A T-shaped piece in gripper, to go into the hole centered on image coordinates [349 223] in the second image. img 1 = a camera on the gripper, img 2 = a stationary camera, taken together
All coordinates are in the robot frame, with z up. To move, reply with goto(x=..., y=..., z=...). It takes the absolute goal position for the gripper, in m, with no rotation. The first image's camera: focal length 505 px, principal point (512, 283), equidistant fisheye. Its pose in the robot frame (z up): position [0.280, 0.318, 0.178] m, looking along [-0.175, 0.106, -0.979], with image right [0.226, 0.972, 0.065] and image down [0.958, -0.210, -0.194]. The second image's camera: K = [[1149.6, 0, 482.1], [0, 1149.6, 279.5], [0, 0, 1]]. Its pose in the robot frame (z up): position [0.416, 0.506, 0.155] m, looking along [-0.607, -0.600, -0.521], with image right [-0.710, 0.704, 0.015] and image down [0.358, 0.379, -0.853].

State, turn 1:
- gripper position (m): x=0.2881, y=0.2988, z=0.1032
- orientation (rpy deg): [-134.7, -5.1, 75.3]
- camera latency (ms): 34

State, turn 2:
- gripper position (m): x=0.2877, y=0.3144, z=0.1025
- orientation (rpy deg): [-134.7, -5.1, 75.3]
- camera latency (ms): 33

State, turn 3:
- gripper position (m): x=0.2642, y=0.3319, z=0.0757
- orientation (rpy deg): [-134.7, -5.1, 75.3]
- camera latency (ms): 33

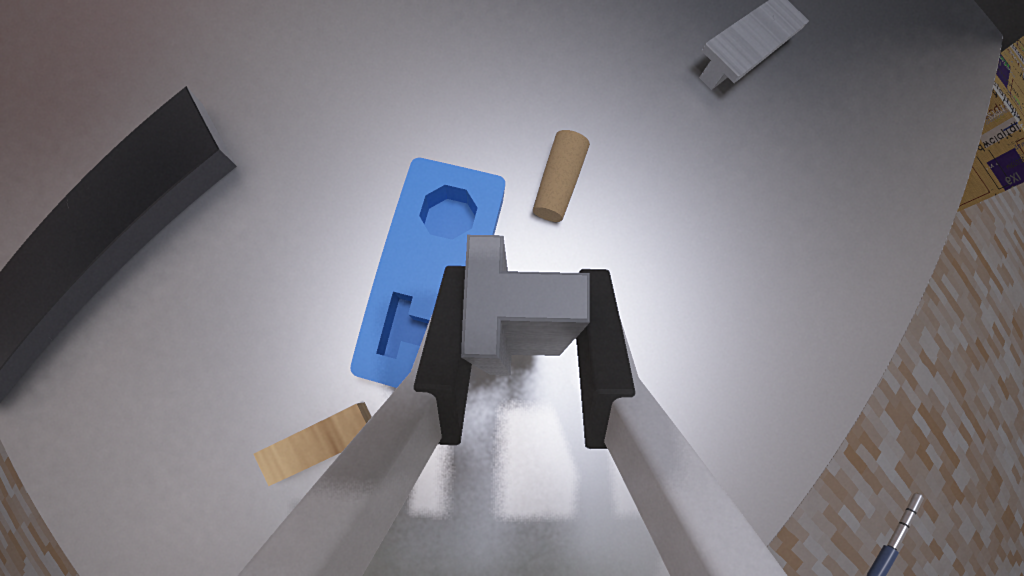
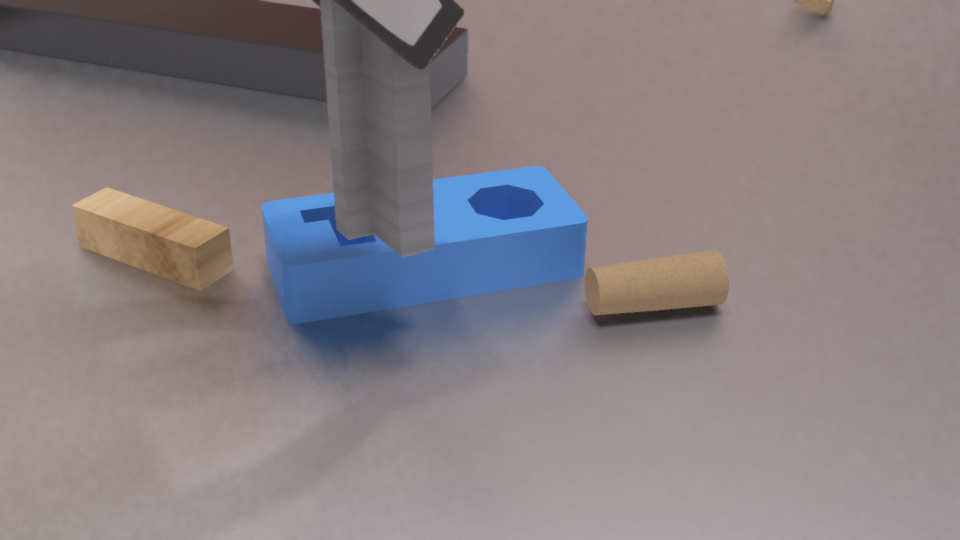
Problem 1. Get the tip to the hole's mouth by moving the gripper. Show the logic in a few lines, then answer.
Now at x=0.2642, y=0.3319, z=0.0757
Move by x=-0.0122, y=-0.0330, z=-0.0140
x: 0.2642 - 0.0122 = 0.2520
y: 0.3319 - 0.0330 = 0.2989
z: 0.0757 - 0.0140 = 0.0617
So: goto(x=0.2520, y=0.2989, z=0.0617)
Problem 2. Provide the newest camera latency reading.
33 ms
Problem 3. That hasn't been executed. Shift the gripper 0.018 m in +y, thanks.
goto(x=0.2642, y=0.3499, z=0.0757)
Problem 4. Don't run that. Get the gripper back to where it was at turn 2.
goto(x=0.2877, y=0.3144, z=0.1025)
